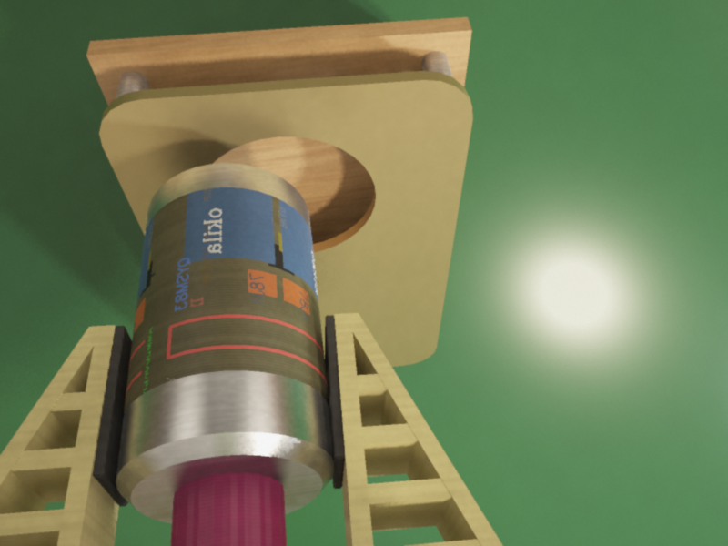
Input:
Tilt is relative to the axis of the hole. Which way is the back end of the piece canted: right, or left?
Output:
It's canted right.
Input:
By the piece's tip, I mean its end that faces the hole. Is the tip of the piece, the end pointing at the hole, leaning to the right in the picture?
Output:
No
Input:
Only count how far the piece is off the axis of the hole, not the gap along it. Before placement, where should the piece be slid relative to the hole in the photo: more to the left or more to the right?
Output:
It should be slid more to the right.
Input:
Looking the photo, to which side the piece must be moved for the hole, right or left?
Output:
Right
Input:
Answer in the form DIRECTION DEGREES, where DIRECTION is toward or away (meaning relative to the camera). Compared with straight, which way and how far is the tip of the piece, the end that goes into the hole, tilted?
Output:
away 4
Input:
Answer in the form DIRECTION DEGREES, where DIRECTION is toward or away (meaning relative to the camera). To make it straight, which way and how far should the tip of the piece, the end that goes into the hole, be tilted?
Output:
toward 4
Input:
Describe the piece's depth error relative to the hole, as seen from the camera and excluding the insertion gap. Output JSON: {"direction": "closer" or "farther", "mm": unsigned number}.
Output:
{"direction": "closer", "mm": 4}
